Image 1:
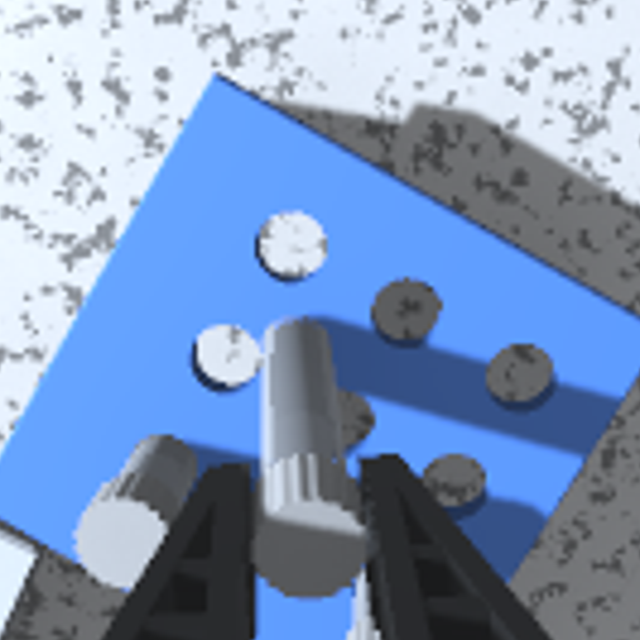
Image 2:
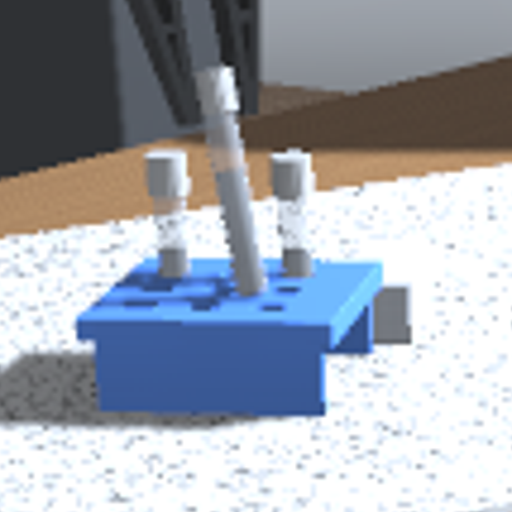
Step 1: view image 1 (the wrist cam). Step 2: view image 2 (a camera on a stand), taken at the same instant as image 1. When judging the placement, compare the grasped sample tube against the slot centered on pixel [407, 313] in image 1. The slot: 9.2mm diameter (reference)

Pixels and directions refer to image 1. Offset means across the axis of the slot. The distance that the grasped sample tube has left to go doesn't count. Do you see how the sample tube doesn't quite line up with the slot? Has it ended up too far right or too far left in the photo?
It's ended up too far left.
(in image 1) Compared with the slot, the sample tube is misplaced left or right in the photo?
Left
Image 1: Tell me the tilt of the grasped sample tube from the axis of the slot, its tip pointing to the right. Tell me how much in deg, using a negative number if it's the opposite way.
-5
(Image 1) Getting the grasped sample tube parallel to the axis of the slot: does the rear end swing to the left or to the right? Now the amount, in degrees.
5 degrees left
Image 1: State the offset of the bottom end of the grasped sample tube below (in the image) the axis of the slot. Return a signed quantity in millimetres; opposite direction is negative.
3.7
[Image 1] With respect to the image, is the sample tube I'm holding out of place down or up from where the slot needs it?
down
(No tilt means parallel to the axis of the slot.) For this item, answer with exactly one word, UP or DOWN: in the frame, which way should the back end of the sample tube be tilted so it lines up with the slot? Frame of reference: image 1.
UP
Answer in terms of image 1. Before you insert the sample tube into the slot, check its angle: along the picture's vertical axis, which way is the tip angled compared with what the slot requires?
Up
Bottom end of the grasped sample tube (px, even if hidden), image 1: (295, 343)
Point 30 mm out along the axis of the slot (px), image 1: (409, 363)
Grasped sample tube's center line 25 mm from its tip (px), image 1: (300, 421)
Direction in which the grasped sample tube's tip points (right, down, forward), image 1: [-0.08, -0.21, 0.97]
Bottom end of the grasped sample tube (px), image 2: (252, 293)
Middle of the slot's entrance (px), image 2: (204, 306)
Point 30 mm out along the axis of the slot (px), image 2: (195, 186)
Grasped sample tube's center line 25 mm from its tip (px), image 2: (233, 194)
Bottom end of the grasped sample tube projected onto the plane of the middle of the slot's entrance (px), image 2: (252, 296)
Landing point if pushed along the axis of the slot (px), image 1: (296, 342)
